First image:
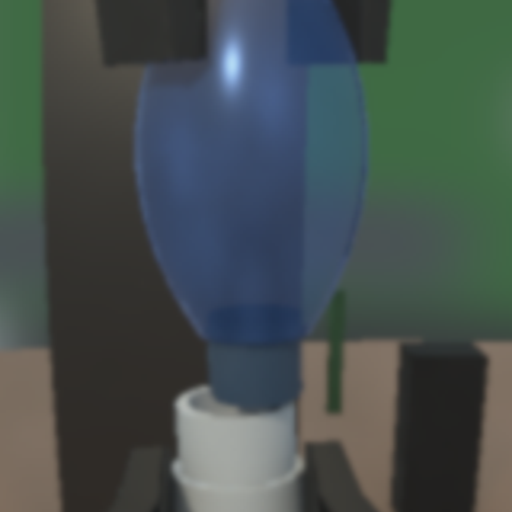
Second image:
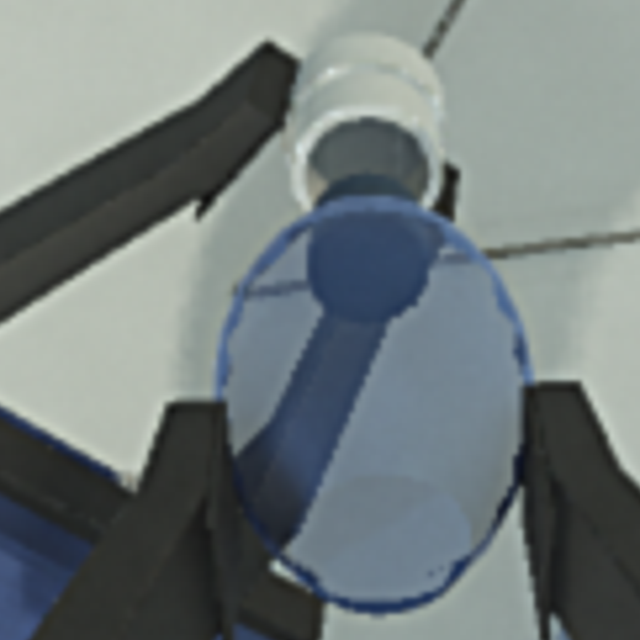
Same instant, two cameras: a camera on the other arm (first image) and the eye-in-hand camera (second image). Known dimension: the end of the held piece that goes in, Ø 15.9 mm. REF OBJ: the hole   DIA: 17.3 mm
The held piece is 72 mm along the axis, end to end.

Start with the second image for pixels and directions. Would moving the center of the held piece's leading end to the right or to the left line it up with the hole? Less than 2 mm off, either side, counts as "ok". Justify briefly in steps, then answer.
Leading end at [366, 222], hole at [367, 174]
Gap along the axis ≈ 2.3 mm
Pushed straight in, it lands at [365, 214]
Its miss has a component of 3.1 px to the left
Scale that way ≈ 7.26 px/mm
Offset = 3.1 / 7.26 = 0.4 mm
Final answer: ok

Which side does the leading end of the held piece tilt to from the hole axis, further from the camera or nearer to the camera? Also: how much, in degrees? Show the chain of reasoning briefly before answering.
If it were straight, the held piece would be seen about 27° from end-on
It's seen about 27° from end-on
Its rear end leans 27 - 27 = 0°
Final answer: 0°

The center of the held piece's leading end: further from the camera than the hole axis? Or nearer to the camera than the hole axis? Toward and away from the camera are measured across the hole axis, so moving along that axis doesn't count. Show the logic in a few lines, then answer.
The second image: leading end at [366, 222], hole at [367, 174]
The first image: leading end at [256, 394], hole at [235, 399]
Let g be the gap along the axis, d the offset away from the second image's camera, and s the offset to the right in the second image
s ≈ -0.4 mm
In the second image it looks 6.6 mm out along the axis: 0.43 g + 0.9 d = 6.6
In the first image it looks 0.7 mm out along the axis: 0.95 g - 0.23 d + 0.19 s = 0.7
Solving: g = 2.3 mm, d = 6.2 mm
Final answer: Further
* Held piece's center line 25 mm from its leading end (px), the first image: [253, 249]
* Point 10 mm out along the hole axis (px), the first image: [233, 344]
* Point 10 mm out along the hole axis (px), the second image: [368, 207]
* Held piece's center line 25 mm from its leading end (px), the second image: [370, 313]
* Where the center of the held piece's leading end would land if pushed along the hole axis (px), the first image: [257, 407]
